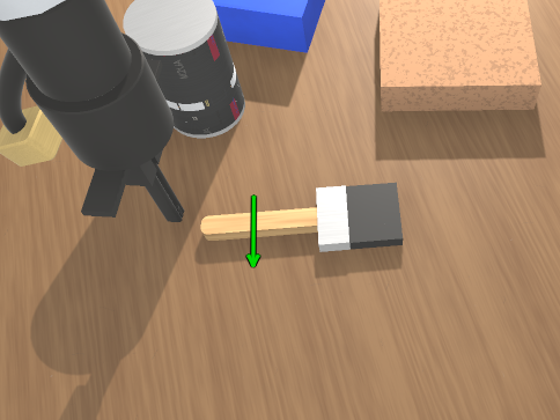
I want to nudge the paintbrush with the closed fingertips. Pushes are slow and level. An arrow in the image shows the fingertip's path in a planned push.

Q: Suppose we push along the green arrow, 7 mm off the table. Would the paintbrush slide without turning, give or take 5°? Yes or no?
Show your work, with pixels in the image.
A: The push goes from (253, 196) to (253, 265).
In the image, it goes mostly down.
The center of mass is at (324, 219).
The push's line passes left of the center of mass.
Pushing down, left of the center of mass, turns it counterclockwise.
Answer: No
